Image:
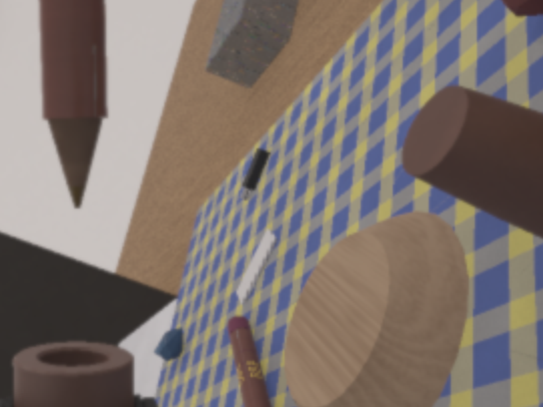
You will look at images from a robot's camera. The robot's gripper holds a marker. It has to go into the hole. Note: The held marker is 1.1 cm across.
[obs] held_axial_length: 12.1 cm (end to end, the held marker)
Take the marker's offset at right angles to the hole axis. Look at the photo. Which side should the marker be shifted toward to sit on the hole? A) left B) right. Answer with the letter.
A

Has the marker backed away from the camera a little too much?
No

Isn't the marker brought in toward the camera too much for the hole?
Yes

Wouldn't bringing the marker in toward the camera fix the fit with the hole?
No
